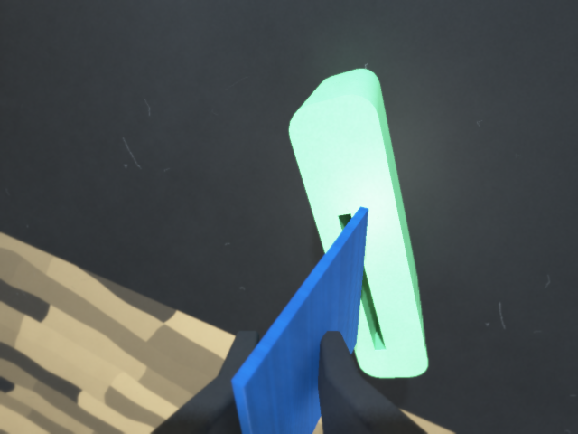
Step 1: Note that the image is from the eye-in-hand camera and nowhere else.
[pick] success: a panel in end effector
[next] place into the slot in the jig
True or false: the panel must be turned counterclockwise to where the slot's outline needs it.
True
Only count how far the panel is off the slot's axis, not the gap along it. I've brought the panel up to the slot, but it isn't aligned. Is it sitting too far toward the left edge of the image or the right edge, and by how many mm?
The left edge, 1.8 mm
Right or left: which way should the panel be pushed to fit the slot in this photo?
It should be pushed to the right.
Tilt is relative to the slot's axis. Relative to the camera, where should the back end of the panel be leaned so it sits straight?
Toward the camera
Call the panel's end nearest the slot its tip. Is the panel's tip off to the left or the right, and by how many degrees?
The right, 17°
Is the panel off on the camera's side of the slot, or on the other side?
the camera's side
